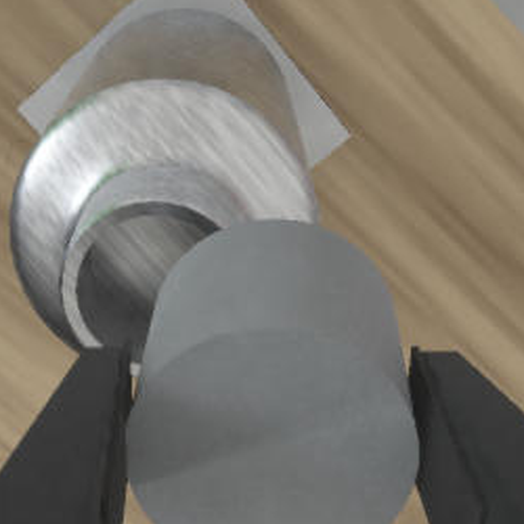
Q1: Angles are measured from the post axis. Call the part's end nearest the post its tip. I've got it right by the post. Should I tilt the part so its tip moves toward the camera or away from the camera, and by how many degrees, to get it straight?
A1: Tip away from the camera, 5°
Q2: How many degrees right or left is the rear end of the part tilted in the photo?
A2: 3° left.
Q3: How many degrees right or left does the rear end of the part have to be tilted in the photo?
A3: 3° right.
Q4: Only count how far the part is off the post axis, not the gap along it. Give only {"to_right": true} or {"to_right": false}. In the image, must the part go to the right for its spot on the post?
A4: {"to_right": false}
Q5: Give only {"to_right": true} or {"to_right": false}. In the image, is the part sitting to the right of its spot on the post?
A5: {"to_right": true}
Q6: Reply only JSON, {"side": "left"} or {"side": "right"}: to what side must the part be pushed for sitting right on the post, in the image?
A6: {"side": "left"}
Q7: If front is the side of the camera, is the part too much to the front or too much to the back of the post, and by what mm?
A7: Too much to the back, 0.8 mm.
